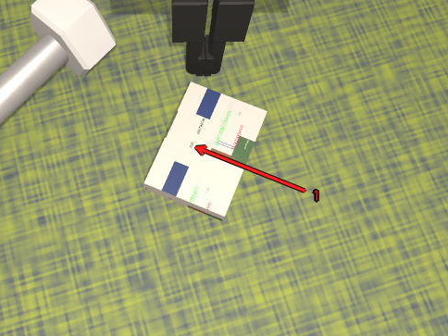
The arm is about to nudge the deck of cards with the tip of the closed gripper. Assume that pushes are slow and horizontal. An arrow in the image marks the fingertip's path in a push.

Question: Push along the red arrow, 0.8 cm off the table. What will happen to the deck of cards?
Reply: It slides along with almost no turn.
